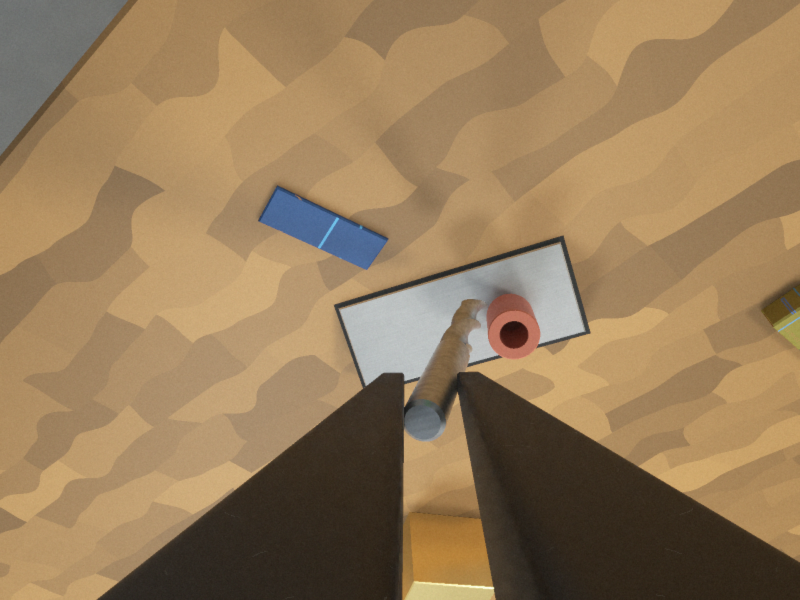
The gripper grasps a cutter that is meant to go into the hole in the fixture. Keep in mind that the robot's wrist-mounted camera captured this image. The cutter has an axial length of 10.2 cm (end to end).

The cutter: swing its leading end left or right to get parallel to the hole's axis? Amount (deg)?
left, 6 deg

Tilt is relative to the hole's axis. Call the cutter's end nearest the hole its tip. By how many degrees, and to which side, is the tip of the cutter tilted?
6° to the right

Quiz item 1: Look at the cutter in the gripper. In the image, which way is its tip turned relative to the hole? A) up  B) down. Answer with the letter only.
A

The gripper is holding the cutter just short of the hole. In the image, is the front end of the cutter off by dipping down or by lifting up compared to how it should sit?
up

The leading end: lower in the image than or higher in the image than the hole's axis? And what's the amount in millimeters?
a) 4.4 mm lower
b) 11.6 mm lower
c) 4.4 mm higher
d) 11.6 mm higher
d
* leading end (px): (474, 304)
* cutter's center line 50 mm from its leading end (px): (455, 347)
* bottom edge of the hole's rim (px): (513, 348)
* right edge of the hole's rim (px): (528, 335)
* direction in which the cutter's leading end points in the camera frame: [0.22, -0.24, 0.95]
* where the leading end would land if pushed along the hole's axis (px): (474, 303)
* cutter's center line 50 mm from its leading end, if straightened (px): (474, 343)
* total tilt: 6 deg
